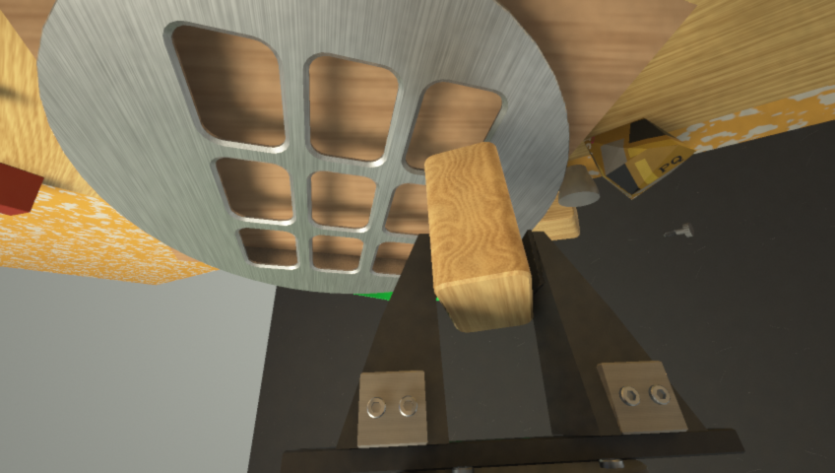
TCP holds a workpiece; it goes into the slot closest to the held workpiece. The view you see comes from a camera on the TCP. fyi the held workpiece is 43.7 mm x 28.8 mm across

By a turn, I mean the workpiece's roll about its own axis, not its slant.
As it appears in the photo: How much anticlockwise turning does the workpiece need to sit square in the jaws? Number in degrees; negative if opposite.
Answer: -18

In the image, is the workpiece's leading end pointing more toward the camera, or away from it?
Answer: away

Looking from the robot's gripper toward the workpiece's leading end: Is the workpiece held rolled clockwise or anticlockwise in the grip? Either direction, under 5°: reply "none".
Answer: anticlockwise

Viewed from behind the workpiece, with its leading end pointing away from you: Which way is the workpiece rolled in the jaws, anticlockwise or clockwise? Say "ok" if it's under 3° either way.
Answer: anticlockwise
